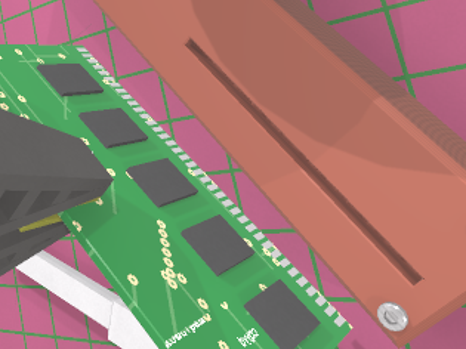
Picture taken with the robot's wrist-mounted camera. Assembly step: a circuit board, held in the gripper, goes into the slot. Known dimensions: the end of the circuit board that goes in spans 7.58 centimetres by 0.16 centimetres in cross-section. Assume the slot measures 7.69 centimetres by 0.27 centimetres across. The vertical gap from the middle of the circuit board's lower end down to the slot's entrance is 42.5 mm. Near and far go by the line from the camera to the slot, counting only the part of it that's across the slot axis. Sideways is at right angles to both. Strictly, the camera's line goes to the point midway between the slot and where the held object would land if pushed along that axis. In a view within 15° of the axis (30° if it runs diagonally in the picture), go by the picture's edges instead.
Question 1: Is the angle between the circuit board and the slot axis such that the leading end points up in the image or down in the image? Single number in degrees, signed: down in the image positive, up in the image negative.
-1
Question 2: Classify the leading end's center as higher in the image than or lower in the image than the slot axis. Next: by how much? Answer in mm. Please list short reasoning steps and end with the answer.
Leading end at [194, 166], slot at [286, 145]
Gap along the axis ≈ 42.5 mm
Pushed straight in, it lands at [284, 144]
Its miss has a component of 1.8 px up in the image
Scale that way ≈ 4.17 px/mm
Offset = 1.8 / 4.17 = 0.4 mm
So: Higher, 0.4 mm
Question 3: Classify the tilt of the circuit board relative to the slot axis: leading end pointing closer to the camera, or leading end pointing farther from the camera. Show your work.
Leading end at [194, 166]
30 mm back along its center line: [113, 189]
If it were straight, that would be at [102, 188]
The difference has a component of 10.5 px closer to the camera
At about 4.36 px/mm, that's 10.5 / 4.36 = 2.4 mm
Its back end leans asin(2.4 / 30) = 5° that way, so its leading end points farther from the camera
So: Farther
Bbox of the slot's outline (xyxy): [185, 39, 419, 283]
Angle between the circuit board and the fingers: 5°
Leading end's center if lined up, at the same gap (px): [195, 168]
